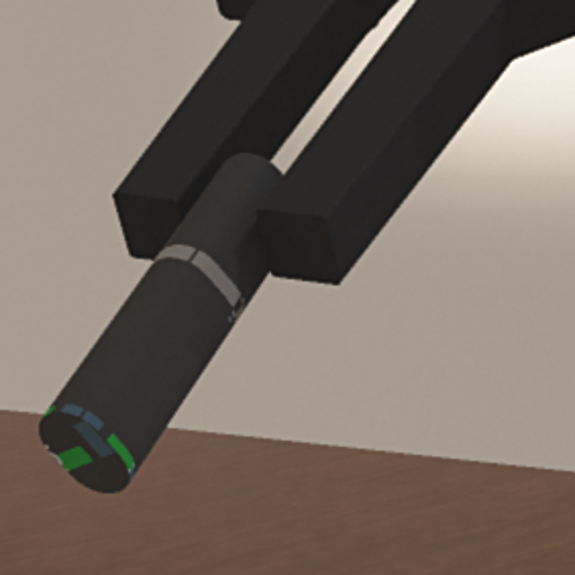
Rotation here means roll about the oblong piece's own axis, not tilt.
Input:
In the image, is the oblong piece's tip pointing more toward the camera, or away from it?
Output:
toward
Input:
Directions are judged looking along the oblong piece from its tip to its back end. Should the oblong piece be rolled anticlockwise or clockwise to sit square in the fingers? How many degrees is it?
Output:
clockwise, 30°
